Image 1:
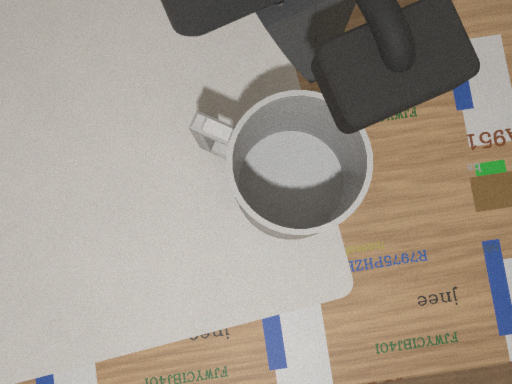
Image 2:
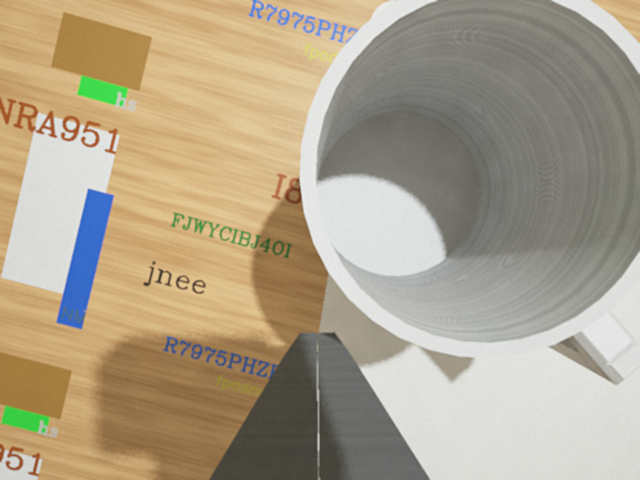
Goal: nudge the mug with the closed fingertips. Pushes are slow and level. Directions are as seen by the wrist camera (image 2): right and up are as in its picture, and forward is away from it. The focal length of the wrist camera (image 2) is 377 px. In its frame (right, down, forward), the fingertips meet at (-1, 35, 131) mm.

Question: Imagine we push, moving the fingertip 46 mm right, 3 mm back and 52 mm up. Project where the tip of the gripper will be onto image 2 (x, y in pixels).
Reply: (453, 190)

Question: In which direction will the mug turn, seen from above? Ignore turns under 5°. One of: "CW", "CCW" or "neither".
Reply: neither

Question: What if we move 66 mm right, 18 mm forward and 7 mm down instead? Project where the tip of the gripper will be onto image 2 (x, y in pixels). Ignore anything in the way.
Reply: (486, 349)

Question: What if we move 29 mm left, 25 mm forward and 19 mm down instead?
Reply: (247, 371)

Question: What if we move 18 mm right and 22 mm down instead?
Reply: (368, 405)

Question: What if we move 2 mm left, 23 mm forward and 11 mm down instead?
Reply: (311, 354)

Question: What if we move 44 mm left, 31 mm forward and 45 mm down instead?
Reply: (214, 427)

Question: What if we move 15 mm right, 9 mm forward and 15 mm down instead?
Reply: (358, 376)

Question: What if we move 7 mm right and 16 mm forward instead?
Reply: (336, 331)
